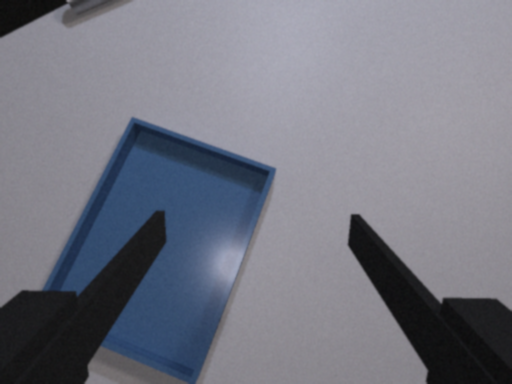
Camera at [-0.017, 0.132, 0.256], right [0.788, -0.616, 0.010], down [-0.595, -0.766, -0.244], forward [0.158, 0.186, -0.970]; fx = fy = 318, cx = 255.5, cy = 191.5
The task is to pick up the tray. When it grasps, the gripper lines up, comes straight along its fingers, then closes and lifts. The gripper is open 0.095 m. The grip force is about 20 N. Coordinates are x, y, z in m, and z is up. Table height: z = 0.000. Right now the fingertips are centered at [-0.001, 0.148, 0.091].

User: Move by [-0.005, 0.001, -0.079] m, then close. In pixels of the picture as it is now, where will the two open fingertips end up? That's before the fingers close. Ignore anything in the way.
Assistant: [188, 243] and [313, 245]

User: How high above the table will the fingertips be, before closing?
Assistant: 0.012 m

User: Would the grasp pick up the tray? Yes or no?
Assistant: Yes
